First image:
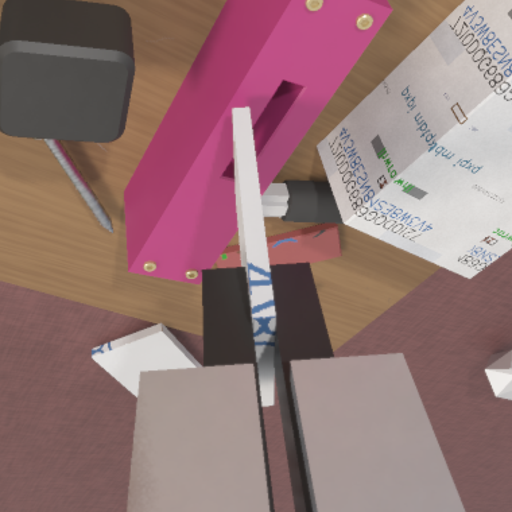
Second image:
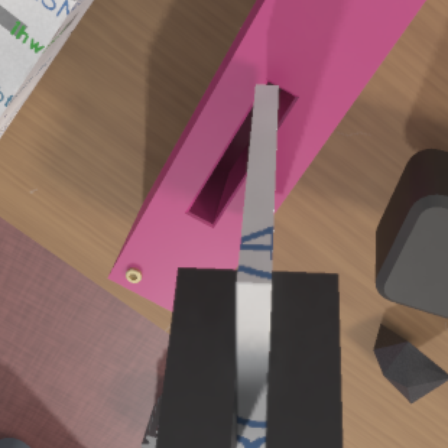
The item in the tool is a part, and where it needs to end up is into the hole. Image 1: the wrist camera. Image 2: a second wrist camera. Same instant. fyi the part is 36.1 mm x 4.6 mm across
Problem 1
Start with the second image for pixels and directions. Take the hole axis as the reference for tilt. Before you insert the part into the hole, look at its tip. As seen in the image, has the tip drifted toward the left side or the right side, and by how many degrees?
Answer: The left side, 5 degrees
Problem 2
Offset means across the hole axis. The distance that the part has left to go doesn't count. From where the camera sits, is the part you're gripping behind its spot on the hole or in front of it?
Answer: In front
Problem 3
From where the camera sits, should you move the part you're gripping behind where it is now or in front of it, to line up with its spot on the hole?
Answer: Behind
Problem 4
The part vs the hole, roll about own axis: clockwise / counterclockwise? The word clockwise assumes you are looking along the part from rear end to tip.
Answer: counterclockwise
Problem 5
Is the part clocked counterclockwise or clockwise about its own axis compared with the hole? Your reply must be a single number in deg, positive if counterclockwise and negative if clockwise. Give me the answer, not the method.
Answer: 28
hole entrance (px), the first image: (261, 134)
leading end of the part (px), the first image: (242, 156)
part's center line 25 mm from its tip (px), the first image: (249, 223)
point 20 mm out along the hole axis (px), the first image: (274, 184)
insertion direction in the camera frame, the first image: [-0.15, -0.67, 0.73]
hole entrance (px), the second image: (238, 158)
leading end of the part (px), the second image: (265, 163)
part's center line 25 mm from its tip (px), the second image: (261, 227)
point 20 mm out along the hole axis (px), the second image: (224, 205)
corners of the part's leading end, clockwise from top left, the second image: (255, 84), (278, 84), (273, 233), (253, 233)
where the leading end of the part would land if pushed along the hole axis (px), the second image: (268, 151)
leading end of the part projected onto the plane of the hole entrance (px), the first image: (239, 143)
